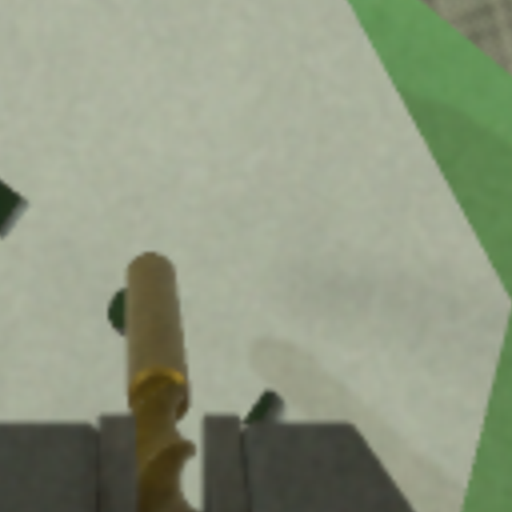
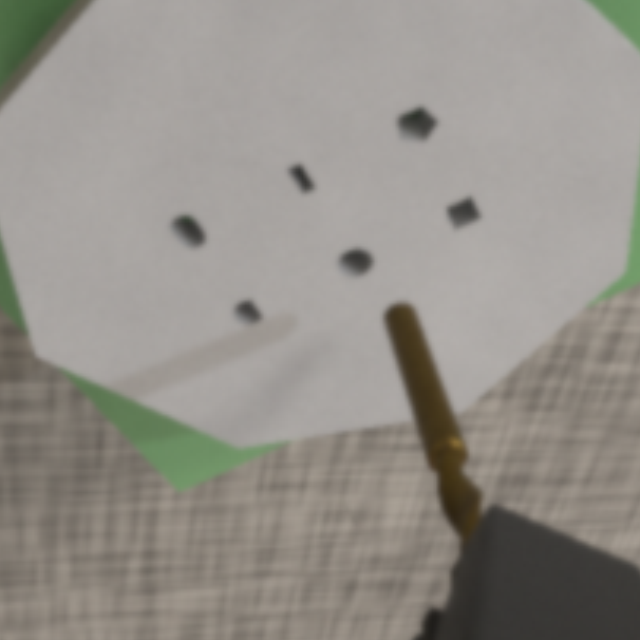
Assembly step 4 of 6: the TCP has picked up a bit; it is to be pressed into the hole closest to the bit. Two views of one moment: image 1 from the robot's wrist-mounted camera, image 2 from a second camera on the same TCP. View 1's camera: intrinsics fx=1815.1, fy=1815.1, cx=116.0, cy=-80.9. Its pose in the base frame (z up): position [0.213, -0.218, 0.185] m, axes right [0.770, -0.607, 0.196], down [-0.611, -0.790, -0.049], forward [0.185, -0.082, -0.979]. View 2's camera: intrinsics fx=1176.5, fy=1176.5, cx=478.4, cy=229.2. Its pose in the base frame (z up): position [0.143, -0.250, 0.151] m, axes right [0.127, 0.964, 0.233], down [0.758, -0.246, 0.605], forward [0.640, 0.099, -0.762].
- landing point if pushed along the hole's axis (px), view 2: (387, 269)
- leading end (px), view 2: (400, 315)
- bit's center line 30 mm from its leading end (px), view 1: (161, 439)
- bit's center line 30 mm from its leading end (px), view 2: (464, 505)
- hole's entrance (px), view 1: (133, 311)
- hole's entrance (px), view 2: (355, 263)
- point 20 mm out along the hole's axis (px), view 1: (203, 367)

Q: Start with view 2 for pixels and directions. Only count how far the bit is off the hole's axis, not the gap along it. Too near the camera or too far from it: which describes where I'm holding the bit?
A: Too far from it.

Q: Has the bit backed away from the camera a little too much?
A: Yes

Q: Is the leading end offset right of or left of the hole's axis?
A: right

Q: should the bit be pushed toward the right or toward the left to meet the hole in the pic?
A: toward the left
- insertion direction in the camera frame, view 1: [-0.20, 0.05, 0.98]
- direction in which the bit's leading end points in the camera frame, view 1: [0.00, -0.07, 1.00]
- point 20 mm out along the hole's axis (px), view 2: (390, 406)
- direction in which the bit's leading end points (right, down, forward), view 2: [-0.22, -0.41, 0.89]

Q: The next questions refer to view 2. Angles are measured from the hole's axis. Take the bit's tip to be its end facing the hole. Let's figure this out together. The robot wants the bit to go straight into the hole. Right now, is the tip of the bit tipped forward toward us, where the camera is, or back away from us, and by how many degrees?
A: Back away from us, 13 degrees.

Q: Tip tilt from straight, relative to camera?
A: 13° away from the camera.
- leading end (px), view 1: (150, 276)
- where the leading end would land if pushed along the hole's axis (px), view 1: (128, 261)

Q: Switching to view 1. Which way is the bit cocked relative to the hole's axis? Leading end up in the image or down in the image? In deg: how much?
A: up, 7°
